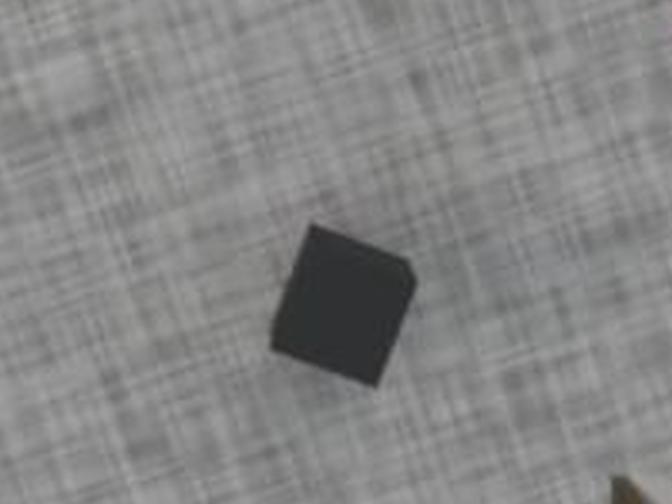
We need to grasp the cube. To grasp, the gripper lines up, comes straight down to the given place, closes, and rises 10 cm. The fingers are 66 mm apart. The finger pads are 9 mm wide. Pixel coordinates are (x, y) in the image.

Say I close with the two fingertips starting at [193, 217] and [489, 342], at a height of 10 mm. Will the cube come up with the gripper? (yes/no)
yes
